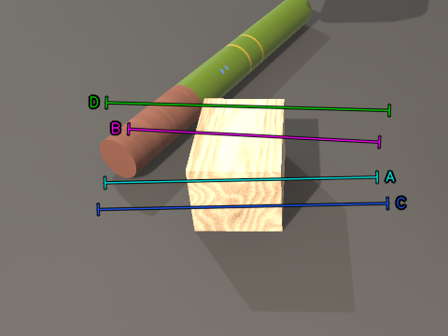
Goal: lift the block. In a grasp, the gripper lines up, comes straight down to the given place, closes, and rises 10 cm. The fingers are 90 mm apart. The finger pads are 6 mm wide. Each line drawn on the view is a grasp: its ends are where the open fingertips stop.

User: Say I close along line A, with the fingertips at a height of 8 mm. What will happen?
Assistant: It's held firmly, and lifts cleanly.
